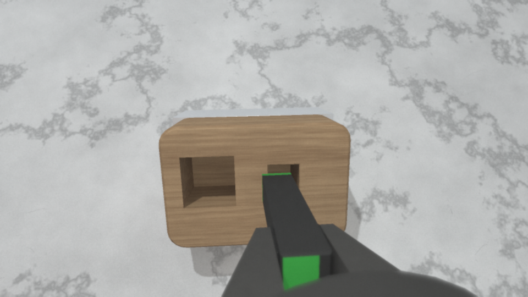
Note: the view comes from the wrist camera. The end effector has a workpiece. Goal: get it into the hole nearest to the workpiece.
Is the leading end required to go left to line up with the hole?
No
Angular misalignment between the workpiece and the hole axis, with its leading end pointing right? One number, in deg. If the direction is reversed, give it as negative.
-1
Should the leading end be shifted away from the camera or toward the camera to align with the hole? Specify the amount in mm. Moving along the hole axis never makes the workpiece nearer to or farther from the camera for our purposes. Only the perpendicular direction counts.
Toward, 1 mm
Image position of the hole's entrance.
[283, 179]
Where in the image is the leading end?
[276, 186]
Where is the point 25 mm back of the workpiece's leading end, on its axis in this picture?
[282, 206]
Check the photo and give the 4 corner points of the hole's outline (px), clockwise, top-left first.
[268, 165], [299, 164], [299, 193], [268, 194]
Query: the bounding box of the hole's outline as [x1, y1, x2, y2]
[268, 164, 299, 194]
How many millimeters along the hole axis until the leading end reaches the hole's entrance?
4 mm
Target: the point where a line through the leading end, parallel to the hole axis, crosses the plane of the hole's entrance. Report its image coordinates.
[275, 183]
